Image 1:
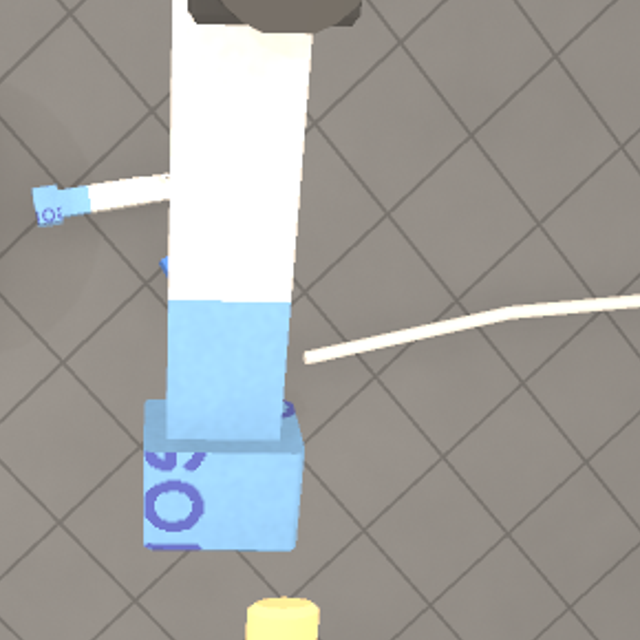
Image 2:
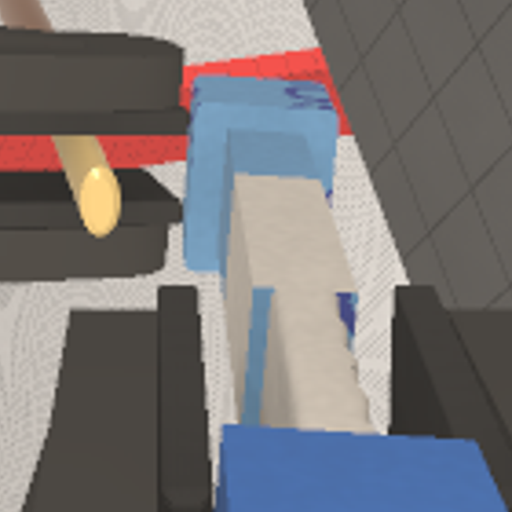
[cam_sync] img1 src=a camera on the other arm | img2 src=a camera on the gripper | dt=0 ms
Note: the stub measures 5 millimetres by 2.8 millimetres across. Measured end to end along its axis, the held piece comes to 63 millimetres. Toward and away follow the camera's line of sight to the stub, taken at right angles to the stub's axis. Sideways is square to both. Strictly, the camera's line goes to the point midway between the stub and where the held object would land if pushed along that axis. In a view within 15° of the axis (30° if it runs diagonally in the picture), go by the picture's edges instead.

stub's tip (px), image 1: [283, 602]
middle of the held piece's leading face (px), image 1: [217, 521]
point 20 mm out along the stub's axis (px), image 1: [303, 305]
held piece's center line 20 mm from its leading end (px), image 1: [229, 258]
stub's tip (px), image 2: [101, 203]
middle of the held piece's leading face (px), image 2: [253, 157]
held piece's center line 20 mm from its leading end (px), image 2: [273, 254]
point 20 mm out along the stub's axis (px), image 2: [146, 310]
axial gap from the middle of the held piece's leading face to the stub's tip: 2 mm
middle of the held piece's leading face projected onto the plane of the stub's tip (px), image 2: [246, 148]
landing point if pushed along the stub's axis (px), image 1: [216, 546]
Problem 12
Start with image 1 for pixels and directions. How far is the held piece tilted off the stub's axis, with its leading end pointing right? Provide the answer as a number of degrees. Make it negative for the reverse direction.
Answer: -1
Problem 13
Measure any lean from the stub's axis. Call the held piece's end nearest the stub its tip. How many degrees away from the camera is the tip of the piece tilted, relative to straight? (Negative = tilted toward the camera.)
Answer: 9°
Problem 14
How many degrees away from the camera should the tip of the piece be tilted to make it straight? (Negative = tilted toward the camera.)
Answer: -9°
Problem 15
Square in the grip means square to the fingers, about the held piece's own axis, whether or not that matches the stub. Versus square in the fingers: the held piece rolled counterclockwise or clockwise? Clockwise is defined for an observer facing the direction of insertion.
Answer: clockwise
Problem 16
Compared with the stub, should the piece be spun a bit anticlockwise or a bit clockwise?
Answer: anticlockwise
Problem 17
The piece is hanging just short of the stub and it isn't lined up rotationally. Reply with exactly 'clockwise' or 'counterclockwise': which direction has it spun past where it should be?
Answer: clockwise
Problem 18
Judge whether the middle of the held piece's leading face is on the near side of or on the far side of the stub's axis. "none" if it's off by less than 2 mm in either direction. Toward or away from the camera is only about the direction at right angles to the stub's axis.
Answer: far side
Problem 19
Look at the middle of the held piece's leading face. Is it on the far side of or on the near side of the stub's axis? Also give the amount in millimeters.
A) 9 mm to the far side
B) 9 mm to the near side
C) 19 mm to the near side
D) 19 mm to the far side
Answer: A
